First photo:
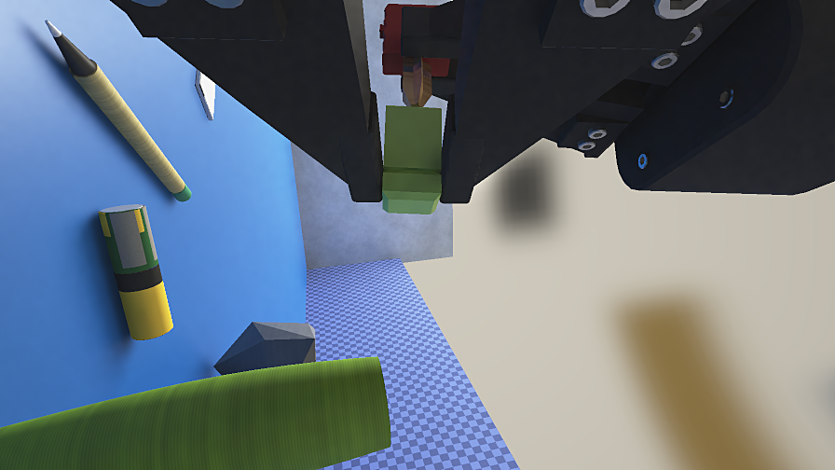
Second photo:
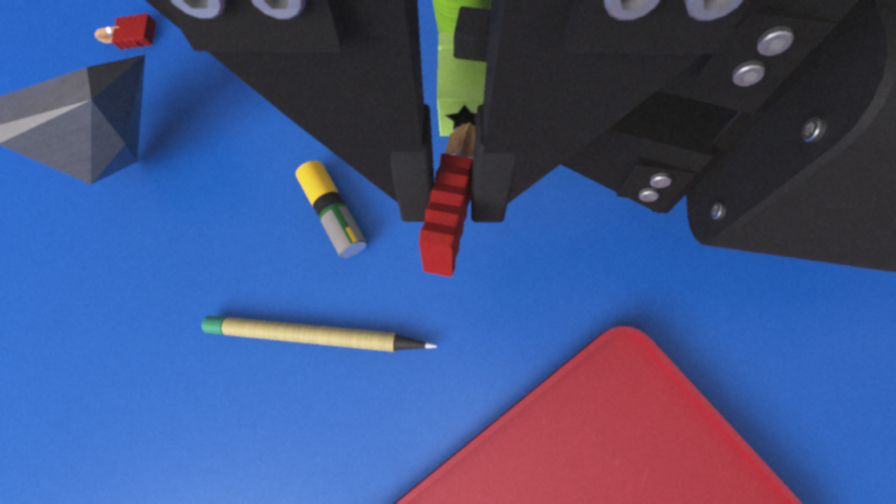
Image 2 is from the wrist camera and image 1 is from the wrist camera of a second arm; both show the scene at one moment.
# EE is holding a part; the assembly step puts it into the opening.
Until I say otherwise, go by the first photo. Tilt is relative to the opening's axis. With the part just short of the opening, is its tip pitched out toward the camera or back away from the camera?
Out toward the camera
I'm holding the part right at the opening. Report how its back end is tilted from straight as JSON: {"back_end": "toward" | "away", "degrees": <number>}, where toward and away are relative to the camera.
{"back_end": "away", "degrees": 12}
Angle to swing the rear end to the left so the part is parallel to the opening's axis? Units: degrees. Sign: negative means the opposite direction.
-1
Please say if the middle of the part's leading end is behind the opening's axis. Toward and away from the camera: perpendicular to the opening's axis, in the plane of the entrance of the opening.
no
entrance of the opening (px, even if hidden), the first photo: [412, 119]
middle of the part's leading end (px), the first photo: [415, 107]
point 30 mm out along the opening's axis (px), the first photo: [414, 24]
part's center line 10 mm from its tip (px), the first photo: [415, 79]
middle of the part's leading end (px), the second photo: [469, 126]
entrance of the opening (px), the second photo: [464, 119]
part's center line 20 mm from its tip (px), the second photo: [452, 195]
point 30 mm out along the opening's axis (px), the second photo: [465, 225]
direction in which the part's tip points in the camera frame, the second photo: [0.21, -0.90, 0.38]
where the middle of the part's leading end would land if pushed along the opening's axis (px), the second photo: [469, 117]
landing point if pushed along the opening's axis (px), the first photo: [415, 117]
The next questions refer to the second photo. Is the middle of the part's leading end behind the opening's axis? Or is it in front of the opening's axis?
in front
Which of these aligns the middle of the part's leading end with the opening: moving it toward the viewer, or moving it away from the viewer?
away
